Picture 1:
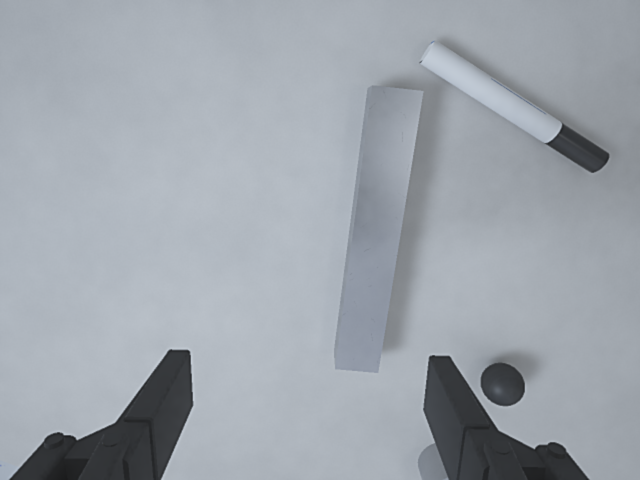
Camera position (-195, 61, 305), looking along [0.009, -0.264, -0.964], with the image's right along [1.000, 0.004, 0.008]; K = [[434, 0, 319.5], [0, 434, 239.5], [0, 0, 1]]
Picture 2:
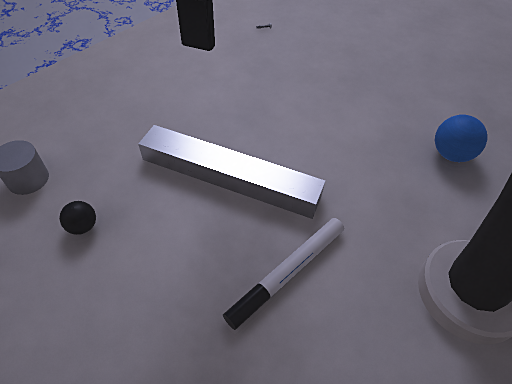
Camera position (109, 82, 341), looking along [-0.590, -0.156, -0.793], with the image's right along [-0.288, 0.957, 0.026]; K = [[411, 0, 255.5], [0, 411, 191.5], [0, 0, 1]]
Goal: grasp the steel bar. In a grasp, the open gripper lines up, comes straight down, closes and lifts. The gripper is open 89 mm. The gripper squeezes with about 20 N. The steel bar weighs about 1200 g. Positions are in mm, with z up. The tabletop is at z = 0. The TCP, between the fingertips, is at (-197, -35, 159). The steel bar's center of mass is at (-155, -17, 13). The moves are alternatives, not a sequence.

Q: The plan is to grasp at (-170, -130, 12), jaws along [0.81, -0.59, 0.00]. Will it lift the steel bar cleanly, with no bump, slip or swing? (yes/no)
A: no

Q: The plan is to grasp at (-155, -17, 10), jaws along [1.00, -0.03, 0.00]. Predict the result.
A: It's held firmly, and lifts cleanly.

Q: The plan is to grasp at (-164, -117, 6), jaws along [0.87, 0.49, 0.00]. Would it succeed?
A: No
